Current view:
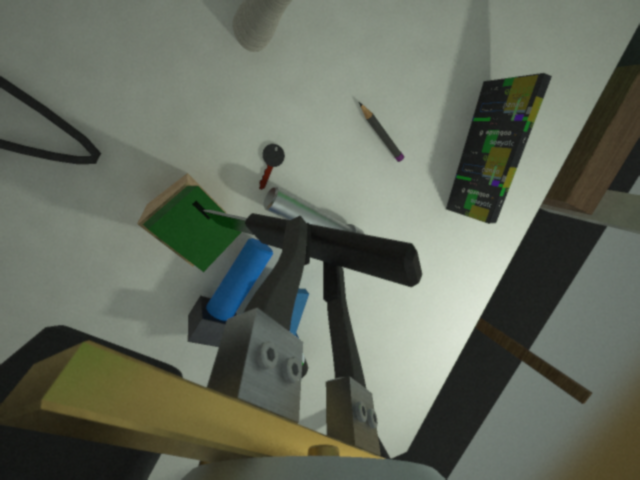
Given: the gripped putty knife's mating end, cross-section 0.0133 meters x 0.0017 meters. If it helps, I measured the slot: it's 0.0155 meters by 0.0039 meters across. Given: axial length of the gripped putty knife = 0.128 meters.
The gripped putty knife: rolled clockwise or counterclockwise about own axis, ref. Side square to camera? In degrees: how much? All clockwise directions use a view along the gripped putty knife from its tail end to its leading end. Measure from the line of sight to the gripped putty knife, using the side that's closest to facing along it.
29.2° clockwise

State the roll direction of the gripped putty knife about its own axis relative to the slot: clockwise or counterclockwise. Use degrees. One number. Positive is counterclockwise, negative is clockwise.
1.4

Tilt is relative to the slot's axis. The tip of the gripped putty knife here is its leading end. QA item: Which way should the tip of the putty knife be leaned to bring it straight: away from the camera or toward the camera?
The tip should be leaned 11.4° away from the camera.

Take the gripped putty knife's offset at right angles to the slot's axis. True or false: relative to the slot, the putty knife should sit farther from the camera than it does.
True
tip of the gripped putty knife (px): [211, 217]
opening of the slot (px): [202, 210]
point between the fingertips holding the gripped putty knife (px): [317, 244]
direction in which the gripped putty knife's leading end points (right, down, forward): [-0.78, -0.18, 0.60]
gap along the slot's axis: 26.5 mm
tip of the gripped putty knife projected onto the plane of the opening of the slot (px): [198, 213]
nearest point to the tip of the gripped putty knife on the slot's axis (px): [214, 213]
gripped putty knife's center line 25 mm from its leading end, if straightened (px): [225, 221]
